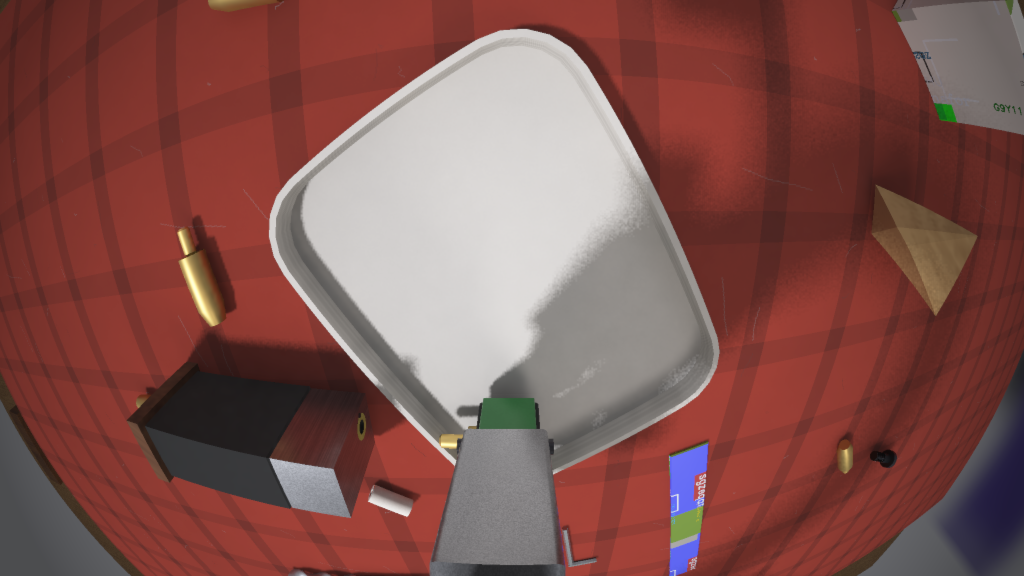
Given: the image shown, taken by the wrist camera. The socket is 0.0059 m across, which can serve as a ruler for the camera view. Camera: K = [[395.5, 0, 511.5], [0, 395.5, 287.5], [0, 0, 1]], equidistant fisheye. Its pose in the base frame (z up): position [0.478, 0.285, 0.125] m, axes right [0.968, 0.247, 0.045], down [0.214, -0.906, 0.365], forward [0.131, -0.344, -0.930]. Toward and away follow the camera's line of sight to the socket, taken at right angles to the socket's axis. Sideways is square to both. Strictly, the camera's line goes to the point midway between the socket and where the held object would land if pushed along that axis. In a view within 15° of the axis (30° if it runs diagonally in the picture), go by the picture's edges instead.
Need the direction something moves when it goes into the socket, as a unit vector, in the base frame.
[-0.98, -0.20, 0.00]
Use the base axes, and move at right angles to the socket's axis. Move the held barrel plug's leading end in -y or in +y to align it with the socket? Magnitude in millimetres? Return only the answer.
4 mm +y
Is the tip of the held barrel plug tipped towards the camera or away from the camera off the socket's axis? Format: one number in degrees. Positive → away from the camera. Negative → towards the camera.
5
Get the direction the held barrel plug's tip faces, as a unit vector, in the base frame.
[-0.96, -0.26, -0.06]
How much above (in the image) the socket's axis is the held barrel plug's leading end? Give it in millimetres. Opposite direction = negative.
-3
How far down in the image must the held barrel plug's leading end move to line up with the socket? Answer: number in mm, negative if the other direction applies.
-3
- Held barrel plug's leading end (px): [440, 440]
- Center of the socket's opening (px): [361, 426]
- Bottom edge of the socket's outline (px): [361, 434]
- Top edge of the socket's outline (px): [362, 419]
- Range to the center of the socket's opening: 15.8 cm
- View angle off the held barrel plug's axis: 79 deg
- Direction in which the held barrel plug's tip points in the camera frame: [-1.00, 0.01, 0.02]
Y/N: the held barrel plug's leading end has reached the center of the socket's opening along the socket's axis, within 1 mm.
No
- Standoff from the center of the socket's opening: 31 mm
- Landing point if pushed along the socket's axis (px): [362, 435]
